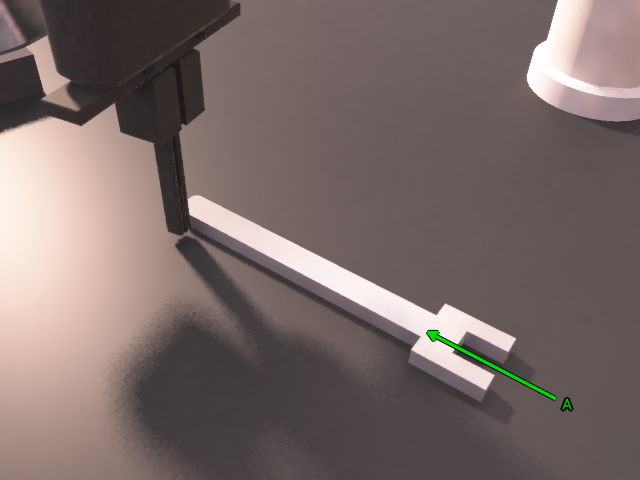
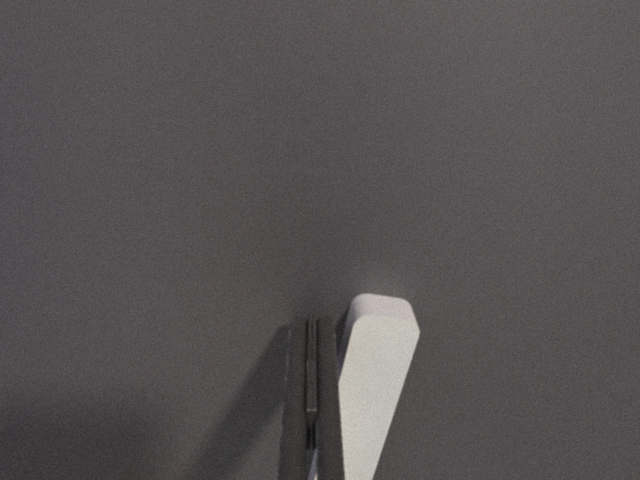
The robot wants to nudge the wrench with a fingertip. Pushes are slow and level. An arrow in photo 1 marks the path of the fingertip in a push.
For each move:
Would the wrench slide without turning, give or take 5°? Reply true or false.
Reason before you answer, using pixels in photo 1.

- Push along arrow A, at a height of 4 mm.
Center of mass: (339, 286)
Path: (554, 398) to (428, 332)
The line of the push goes through the center of mass.
That leaves almost no lever to turn it.
Answer: true
